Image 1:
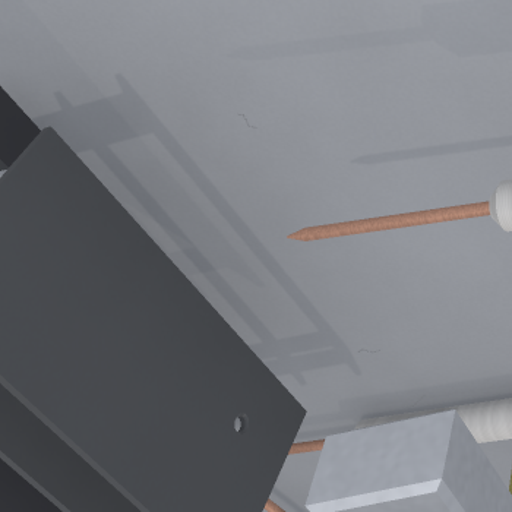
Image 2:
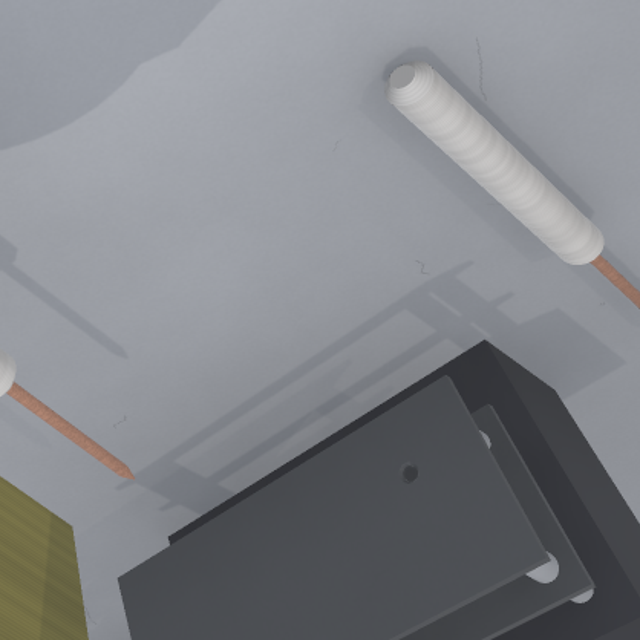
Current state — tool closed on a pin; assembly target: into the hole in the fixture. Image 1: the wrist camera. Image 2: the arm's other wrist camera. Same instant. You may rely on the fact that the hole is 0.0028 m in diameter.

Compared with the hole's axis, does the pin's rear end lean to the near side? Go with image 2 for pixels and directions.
Yes

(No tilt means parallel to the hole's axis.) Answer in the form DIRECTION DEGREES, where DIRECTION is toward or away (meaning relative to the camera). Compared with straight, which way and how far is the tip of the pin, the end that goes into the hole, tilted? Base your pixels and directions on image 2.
away 3

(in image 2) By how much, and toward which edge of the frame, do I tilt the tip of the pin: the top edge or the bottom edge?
7° toward the top edge

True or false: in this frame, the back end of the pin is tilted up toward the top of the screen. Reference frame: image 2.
True

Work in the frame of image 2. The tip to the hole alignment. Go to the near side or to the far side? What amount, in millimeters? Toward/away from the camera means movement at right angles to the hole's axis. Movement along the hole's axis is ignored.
Near side, 27.7 mm

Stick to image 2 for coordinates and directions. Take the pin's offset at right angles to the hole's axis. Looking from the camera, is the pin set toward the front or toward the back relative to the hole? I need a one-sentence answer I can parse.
It is set toward the back.
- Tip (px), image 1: (287, 237)
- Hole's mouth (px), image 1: (241, 423)
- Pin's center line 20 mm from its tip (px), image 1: (395, 221)
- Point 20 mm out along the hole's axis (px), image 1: (330, 408)
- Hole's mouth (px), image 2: (408, 472)
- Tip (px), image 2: (134, 478)
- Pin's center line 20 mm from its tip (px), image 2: (67, 429)
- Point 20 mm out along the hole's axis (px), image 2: (342, 433)
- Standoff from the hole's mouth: 30.3 mm
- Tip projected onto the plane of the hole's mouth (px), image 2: (239, 530)
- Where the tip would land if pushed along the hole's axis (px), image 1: (146, 268)

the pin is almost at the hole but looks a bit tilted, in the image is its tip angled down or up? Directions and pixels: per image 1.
its tip is angled up.
